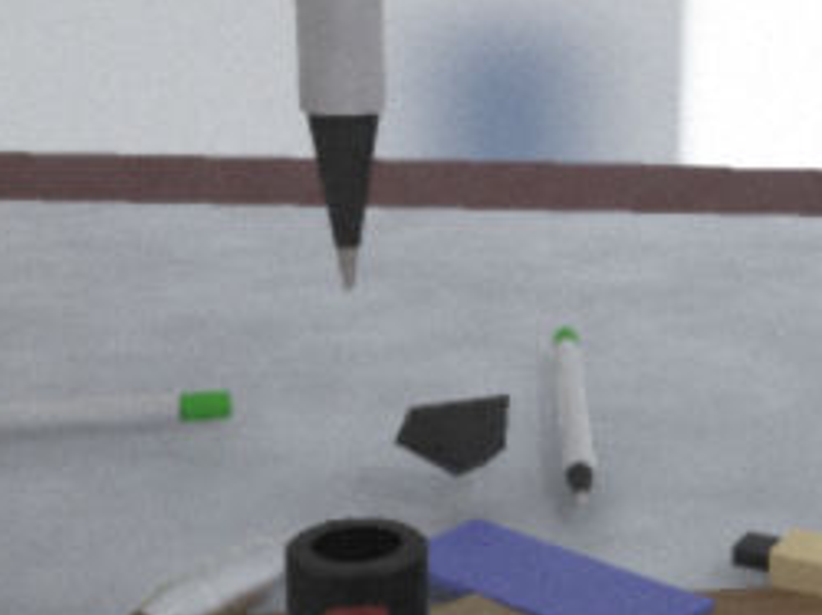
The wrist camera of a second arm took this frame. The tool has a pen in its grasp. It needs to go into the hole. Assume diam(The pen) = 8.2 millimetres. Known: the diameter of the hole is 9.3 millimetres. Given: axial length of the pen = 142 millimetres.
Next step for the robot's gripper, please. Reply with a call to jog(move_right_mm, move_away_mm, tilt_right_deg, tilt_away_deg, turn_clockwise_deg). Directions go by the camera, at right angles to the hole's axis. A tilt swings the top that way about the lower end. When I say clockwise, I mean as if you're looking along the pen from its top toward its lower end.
jog(0.0, -0.1, 0, 0, 0)
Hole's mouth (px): (356,543)
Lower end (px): (348,290)
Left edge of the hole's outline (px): (310,546)
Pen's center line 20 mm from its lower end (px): (342,84)
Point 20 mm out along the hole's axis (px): (350,356)
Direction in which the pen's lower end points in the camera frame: [-0.01, 0.97, 0.26]
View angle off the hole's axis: 66°
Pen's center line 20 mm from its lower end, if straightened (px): (342,84)
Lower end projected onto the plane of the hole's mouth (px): (357,543)
